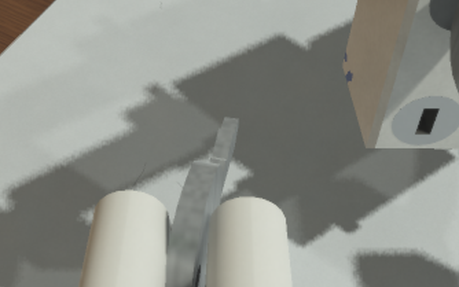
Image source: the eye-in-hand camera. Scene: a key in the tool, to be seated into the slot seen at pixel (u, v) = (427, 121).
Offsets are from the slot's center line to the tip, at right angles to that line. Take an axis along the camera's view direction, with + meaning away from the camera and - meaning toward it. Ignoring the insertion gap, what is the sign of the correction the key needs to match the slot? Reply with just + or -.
+

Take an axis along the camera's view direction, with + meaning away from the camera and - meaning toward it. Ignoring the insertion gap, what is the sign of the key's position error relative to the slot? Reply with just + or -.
-

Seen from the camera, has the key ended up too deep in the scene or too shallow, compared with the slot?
Too shallow

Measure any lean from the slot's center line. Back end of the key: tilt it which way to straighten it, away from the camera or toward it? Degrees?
Away from the camera, 15°

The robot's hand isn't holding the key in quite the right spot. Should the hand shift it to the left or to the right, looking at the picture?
It should shift it to the right.

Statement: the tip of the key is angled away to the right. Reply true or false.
true

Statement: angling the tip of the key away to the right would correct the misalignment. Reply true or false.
false

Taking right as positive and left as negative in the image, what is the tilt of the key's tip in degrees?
10°
